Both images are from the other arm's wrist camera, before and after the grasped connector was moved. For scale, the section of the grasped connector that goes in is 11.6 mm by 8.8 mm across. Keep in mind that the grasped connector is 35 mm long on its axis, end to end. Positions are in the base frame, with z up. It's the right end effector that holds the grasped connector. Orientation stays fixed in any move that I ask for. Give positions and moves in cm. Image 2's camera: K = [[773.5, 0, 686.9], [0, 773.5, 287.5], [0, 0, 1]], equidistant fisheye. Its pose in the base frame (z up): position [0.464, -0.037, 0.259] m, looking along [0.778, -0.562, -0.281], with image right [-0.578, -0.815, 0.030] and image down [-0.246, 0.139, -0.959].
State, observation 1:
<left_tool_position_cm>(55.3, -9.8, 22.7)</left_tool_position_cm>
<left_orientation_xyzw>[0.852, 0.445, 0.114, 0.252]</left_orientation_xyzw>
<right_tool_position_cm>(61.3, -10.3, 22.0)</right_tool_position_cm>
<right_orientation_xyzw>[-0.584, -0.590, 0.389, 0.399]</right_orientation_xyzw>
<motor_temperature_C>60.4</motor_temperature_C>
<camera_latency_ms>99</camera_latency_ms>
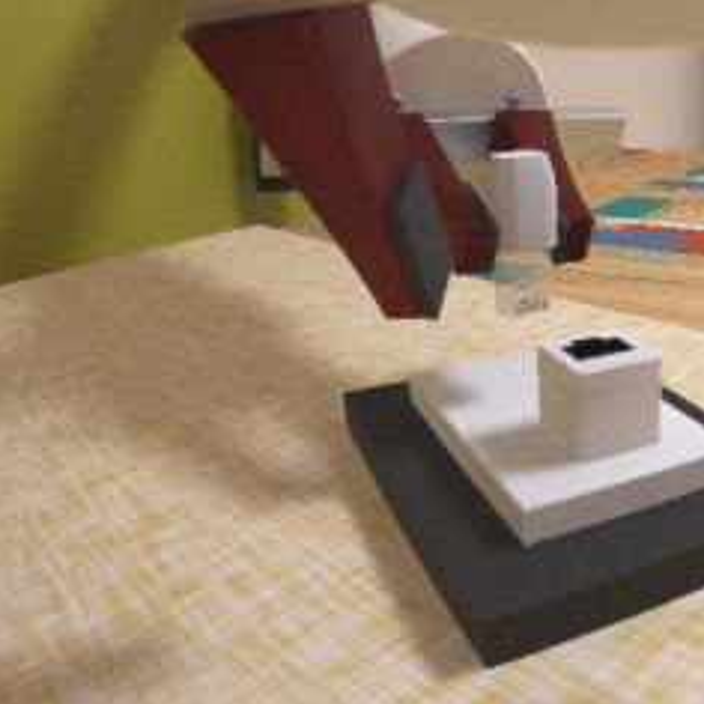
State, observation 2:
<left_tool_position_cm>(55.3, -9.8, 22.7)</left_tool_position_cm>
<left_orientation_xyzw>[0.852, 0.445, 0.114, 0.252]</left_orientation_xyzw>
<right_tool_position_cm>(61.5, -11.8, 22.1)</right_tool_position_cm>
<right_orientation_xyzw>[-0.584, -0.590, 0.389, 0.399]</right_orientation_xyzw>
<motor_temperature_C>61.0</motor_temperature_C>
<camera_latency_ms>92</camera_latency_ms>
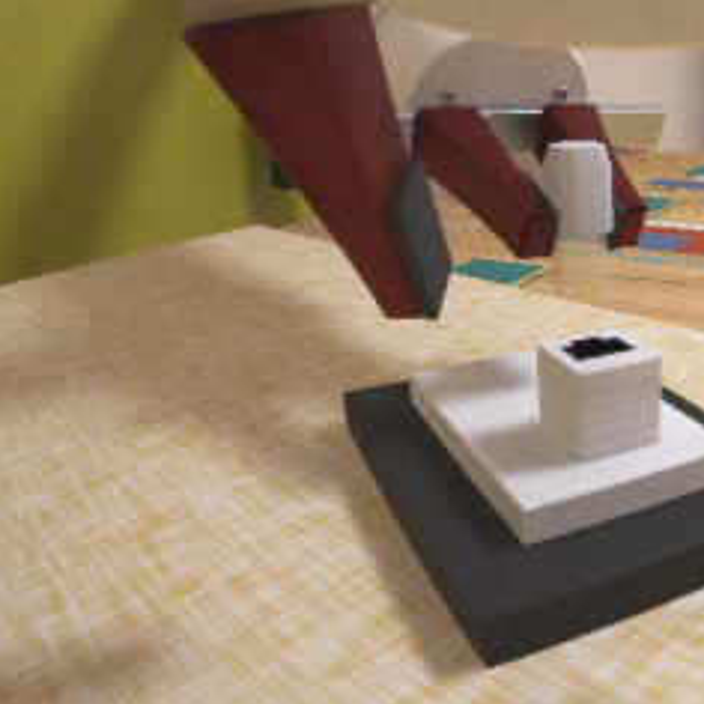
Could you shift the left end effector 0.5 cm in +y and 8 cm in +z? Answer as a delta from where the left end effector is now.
(0.0, 0.5, 8.0)
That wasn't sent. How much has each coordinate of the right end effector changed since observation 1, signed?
(0.2, -1.5, 0.1)
